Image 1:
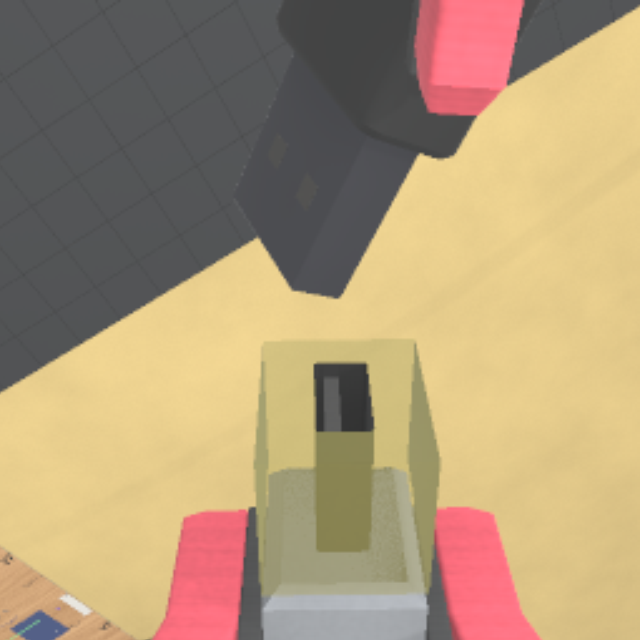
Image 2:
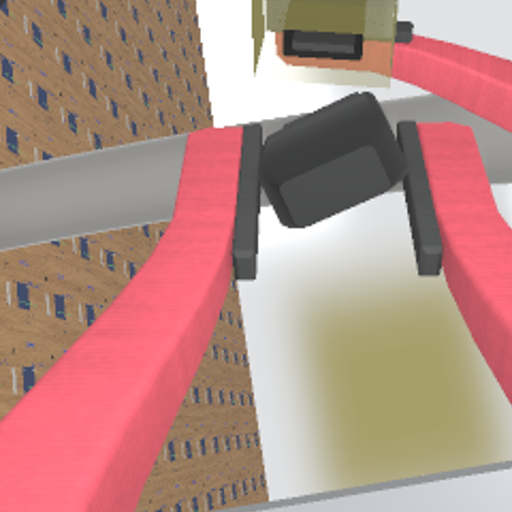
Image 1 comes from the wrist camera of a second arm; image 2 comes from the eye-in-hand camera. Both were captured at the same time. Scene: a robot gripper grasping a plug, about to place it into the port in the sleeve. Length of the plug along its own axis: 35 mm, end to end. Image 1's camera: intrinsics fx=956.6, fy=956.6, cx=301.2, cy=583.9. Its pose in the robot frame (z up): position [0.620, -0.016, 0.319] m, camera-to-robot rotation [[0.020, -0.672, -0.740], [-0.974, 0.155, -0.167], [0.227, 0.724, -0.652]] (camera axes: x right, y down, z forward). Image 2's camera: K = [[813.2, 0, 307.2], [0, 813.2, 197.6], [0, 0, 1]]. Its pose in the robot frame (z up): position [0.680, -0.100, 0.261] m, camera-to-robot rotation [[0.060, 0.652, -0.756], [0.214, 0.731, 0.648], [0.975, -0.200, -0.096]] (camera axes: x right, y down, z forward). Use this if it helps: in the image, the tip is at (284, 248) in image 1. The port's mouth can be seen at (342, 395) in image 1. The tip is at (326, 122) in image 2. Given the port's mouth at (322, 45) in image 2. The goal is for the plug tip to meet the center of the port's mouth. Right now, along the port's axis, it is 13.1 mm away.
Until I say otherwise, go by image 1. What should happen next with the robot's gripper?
Swing the plug's tail end 26.4° left and 5.1° to the far side, pivoting on its tip. Twist it 26.8° clockwise, as seen from its tail end. Shift the plug 4.6 mm right and 1.7 mm to the far side. Then push it straight in.
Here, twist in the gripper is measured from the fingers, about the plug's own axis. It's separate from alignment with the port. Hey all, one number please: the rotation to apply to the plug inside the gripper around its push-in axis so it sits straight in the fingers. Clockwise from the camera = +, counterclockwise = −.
23.5°
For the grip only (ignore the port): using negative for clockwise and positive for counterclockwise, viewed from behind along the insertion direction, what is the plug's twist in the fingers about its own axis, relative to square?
23.5°
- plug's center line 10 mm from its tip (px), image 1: (345, 120)
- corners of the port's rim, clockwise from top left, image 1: (314, 362), (367, 362), (374, 431), (315, 431)
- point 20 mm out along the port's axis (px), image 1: (345, 143)
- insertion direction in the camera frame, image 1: [0.02, 0.78, 0.63]
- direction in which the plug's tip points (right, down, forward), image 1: [-0.43, 0.65, 0.63]
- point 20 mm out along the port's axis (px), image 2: (310, 125)
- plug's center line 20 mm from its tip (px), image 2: (330, 154)
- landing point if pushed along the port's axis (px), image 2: (332, 71)
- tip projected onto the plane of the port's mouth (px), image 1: (288, 405)
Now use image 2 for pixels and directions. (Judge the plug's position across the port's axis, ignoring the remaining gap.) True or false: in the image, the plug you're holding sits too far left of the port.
False
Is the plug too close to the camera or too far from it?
Too far
